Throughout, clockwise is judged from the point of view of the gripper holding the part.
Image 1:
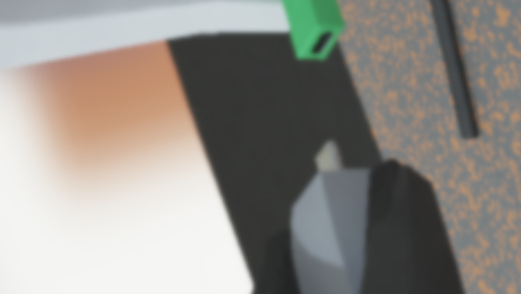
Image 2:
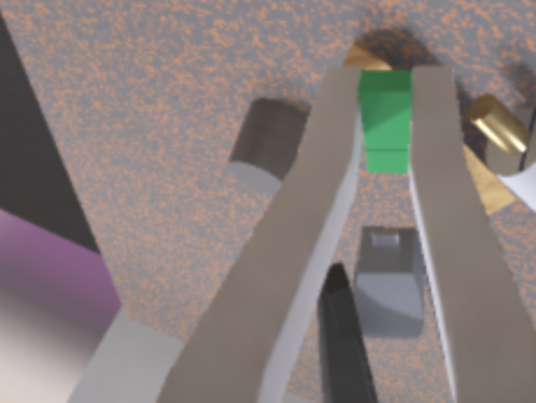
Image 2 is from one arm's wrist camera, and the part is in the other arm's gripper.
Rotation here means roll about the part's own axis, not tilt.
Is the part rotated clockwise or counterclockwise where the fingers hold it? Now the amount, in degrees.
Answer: 23° counterclockwise
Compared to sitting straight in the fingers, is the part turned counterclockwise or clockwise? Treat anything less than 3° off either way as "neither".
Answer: counterclockwise
